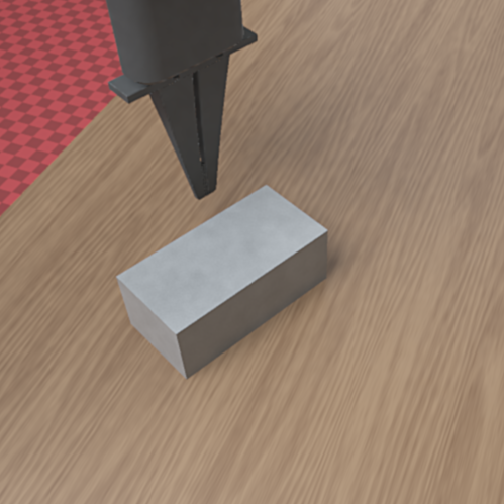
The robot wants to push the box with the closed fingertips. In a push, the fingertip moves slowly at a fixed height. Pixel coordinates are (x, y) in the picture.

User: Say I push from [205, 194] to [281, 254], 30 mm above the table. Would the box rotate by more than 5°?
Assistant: Yes.
